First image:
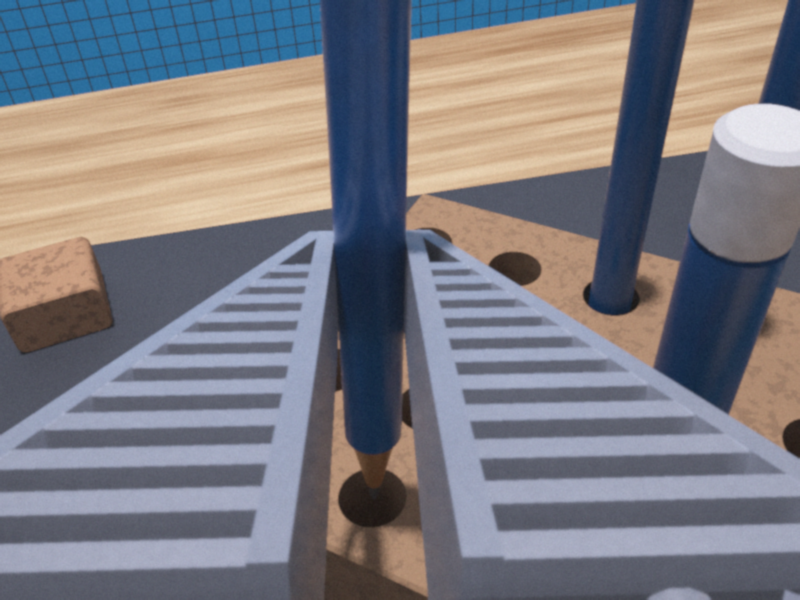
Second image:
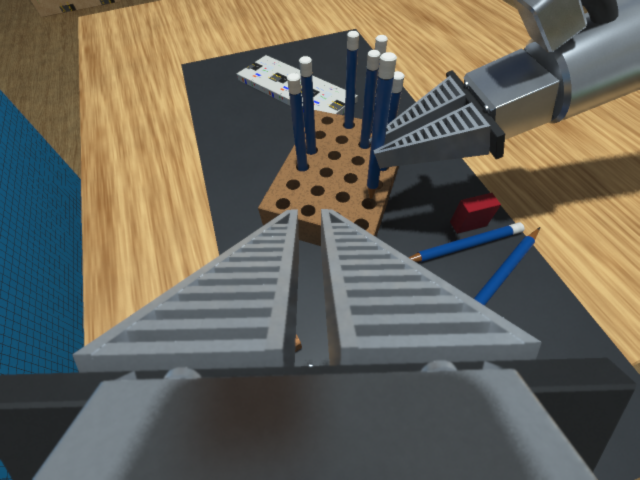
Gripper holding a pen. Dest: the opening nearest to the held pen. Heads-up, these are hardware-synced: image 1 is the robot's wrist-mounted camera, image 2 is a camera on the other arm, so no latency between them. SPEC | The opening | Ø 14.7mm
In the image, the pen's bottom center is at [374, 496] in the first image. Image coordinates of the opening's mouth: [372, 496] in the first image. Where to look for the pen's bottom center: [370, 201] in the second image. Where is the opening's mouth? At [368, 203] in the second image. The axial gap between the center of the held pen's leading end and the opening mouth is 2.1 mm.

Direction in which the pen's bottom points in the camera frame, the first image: [-0.01, 0.72, 0.69]
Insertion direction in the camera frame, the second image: [0.03, 0.55, 0.84]
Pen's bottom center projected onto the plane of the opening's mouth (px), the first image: [374, 502]
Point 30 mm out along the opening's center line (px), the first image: [360, 407]
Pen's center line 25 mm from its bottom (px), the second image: [372, 183]
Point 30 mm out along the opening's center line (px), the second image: [371, 182]
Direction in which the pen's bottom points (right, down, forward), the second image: [0.03, 0.60, 0.80]

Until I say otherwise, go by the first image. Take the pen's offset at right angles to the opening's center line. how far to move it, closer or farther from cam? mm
farther, 1.5 mm

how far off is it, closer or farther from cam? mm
closer, 1.5 mm

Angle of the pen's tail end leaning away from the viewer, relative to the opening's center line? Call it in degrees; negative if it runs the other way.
-1

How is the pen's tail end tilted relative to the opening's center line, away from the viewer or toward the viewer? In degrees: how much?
Toward, 1 degree
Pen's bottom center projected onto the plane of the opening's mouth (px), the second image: [370, 203]

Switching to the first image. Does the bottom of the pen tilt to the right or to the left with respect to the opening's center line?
Left

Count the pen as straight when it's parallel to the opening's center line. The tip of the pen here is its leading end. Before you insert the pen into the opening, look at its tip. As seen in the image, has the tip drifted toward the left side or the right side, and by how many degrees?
The left side, 3 degrees
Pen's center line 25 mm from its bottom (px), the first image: [372, 422]

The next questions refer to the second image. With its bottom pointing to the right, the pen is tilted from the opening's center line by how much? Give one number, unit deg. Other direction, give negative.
1

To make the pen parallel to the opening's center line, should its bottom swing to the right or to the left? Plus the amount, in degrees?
Left, 1 degree
